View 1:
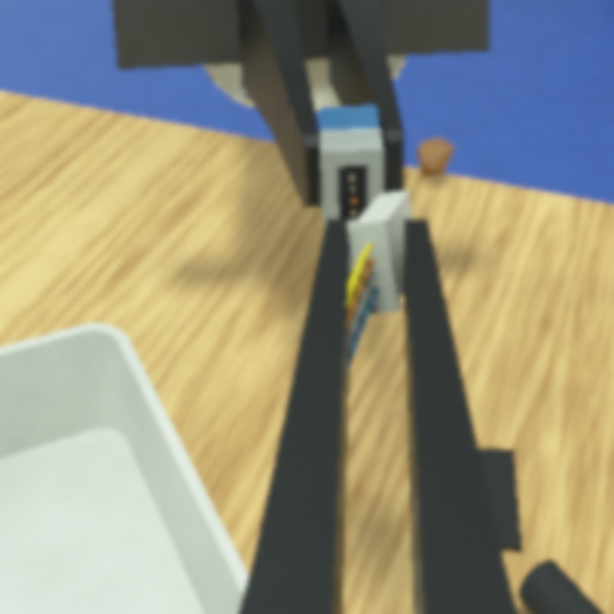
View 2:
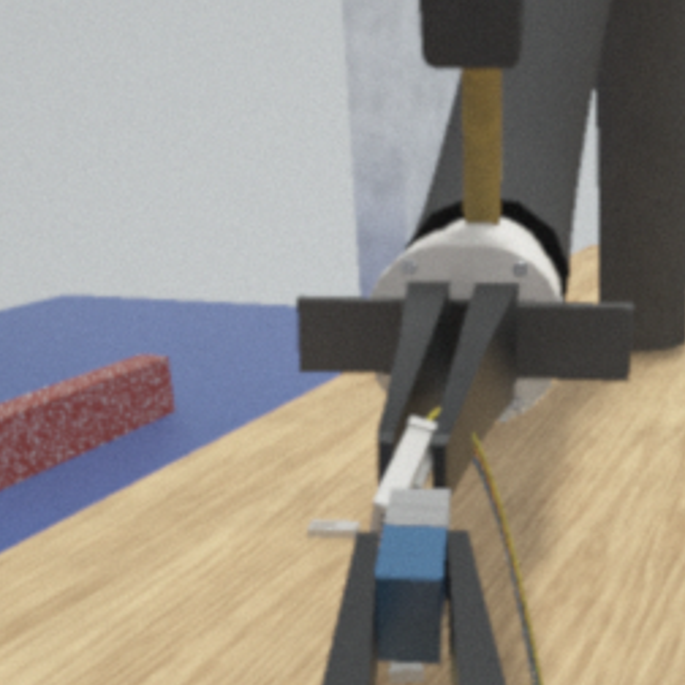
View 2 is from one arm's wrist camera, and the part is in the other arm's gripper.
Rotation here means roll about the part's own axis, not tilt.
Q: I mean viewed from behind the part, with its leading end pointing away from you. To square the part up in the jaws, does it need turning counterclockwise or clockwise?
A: Clockwise
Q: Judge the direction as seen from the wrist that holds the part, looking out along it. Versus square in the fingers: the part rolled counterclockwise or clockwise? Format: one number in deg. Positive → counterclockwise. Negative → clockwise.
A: 9.7
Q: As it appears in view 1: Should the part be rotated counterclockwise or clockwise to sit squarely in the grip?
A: Clockwise
